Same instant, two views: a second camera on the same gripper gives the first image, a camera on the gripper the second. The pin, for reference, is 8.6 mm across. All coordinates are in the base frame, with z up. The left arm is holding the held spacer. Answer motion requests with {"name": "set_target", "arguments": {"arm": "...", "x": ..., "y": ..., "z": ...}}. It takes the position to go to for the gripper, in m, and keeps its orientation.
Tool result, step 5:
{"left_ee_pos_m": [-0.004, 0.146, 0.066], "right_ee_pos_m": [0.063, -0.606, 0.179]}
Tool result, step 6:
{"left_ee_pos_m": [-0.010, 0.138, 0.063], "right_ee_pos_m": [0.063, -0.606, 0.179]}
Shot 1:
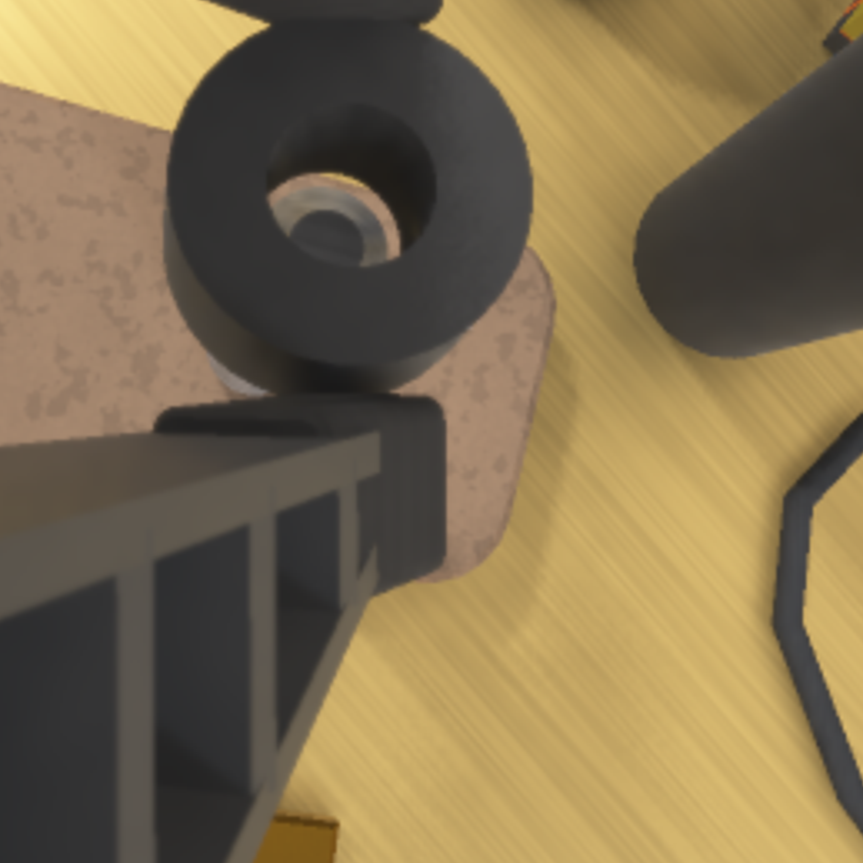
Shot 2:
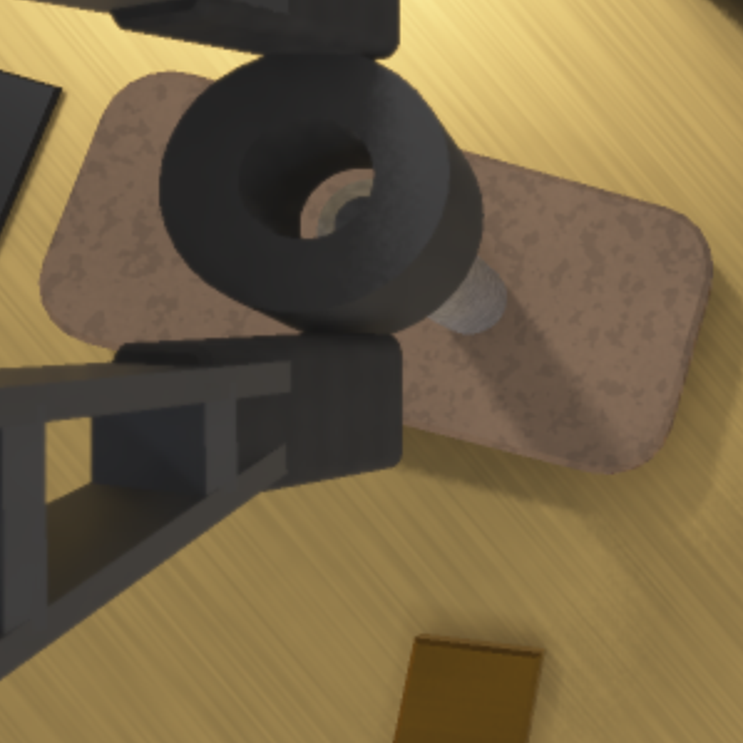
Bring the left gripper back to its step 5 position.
{"name": "set_target", "arguments": {"arm": "left", "x": -0.004, "y": 0.146, "z": 0.066}}
